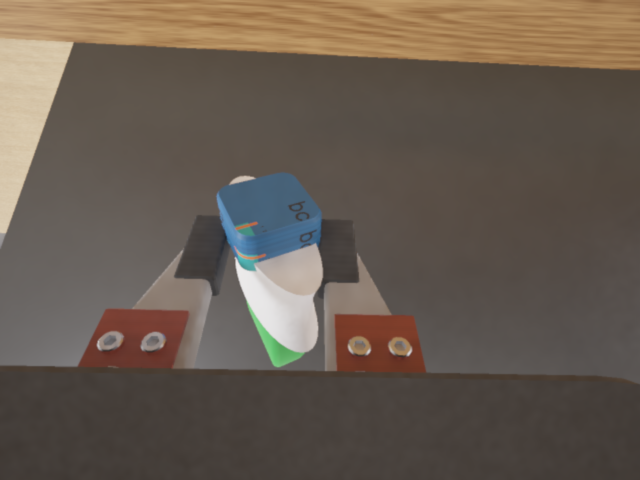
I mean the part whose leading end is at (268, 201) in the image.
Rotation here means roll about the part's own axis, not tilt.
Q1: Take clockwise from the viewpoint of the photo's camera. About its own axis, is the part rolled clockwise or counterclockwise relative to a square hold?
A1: counterclockwise
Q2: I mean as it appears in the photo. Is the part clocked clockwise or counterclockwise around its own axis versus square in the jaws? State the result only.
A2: counterclockwise
